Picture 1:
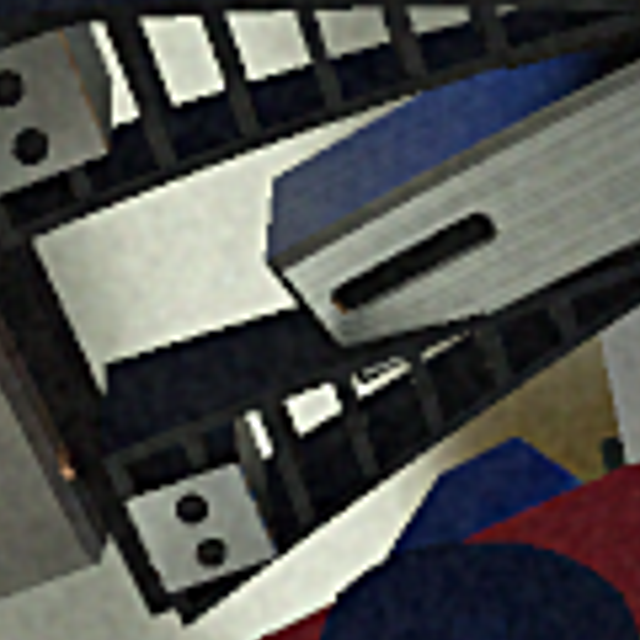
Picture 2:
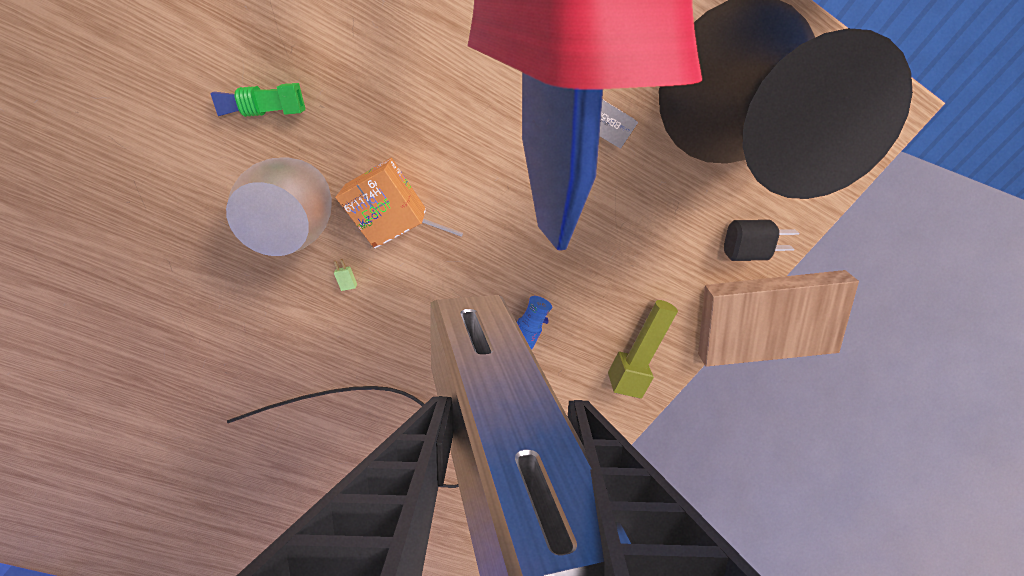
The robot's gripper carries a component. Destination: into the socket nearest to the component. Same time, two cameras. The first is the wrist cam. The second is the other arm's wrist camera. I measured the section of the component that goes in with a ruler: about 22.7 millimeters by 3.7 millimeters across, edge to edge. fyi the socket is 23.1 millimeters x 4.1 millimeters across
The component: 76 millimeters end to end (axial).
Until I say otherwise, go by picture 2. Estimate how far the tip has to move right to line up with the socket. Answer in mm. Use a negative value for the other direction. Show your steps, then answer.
Tip at [551, 236], socket at [543, 497]
Gap along the axis ≈ 50.2 mm
Pushed straight in, it lands at [526, 469]
Its miss has a component of 19.8 px left
Scale that way ≈ 5.15 px/mm
Offset = 19.8 / 5.15 = 3.8 mm
Answer: 3.8
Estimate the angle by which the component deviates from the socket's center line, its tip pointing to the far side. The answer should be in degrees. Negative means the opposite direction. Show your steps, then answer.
If it were straight, the component would be seen about 69° from end-on
It's seen about 65° from end-on
Its tail end leans 69 - 65 = 4° to the near side, so its tip points to the far side
Answer: 4
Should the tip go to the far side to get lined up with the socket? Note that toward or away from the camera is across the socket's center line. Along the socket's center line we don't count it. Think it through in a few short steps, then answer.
Picture 2: tip at [551, 236], socket at [543, 497]
Picture 1: tip at [481, 459], socket at [412, 264]
Let g be the gap along the axis, d the offset away from picture 2's camera, and s the offset to the right in picture 2
s ≈ -3.8 mm
In picture 2 it looks 37.4 mm out along the axis: 0.66 g + 0.76 d + 0.02 s = 37.4
In picture 1 it looks 5.8 mm across the axis (right is positive): 1.0 d + 0.08 s = 5.8
Solving: g = 49.8 mm, d = 6.1 mm
Answer: No
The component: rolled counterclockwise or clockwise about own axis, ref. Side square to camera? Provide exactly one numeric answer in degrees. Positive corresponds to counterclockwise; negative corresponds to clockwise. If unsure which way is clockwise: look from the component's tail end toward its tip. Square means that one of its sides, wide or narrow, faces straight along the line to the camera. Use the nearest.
21
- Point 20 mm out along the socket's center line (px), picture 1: [417, 344]
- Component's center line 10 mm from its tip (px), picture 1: [481, 515]
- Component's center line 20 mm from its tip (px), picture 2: [556, 102]
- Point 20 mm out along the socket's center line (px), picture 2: [554, 415]
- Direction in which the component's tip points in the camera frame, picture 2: [0.00, 0.86, 0.51]
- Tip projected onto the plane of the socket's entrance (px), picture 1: [455, 233]
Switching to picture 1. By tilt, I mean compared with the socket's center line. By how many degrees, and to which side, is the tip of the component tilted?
4° to the right
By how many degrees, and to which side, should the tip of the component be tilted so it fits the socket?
4° to the left
